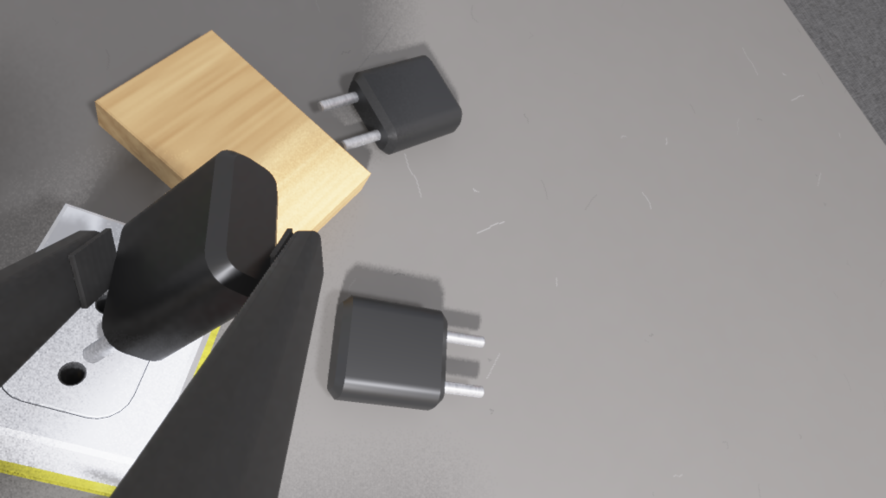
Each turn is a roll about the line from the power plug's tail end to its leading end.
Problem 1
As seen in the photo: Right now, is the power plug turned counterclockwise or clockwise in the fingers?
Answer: Counterclockwise
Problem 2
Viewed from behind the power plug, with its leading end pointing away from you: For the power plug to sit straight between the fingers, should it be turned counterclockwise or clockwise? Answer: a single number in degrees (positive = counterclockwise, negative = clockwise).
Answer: -12.7
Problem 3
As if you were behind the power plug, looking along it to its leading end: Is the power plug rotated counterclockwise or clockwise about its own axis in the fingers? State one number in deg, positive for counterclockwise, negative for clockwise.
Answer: 12.7
